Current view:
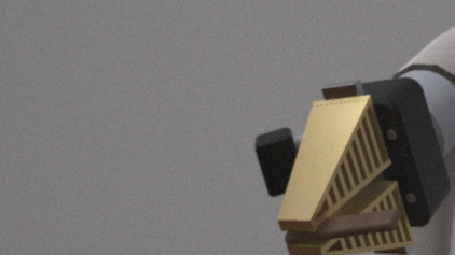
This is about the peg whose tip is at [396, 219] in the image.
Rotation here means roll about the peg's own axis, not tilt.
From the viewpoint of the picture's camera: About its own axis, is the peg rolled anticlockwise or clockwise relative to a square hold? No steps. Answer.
Anticlockwise
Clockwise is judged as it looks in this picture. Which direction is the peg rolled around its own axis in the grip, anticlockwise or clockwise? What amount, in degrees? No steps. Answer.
9° anticlockwise
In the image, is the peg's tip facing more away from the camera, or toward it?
Toward
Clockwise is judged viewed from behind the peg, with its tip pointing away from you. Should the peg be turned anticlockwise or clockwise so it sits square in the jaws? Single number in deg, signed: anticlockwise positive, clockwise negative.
9
